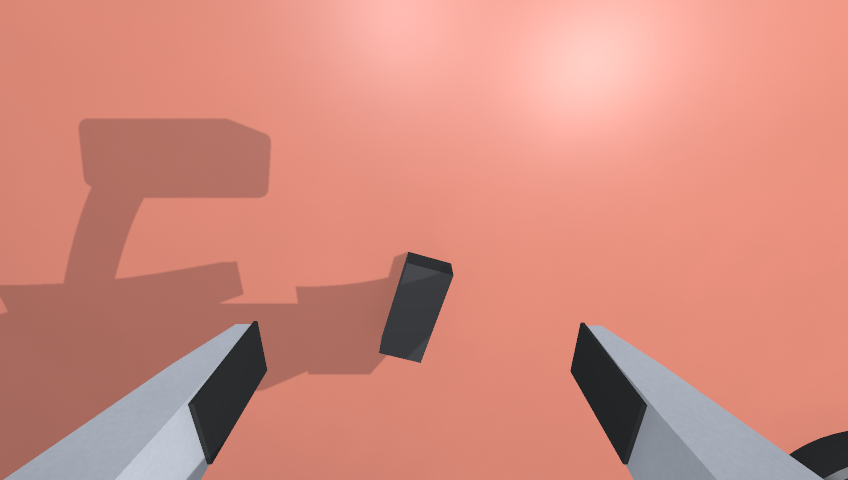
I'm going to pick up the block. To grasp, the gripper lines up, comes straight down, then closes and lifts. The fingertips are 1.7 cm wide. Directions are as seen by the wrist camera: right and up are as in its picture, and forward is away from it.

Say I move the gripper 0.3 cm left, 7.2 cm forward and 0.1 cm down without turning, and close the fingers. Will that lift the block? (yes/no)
yes

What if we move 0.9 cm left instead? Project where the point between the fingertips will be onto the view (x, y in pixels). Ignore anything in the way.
(388, 346)
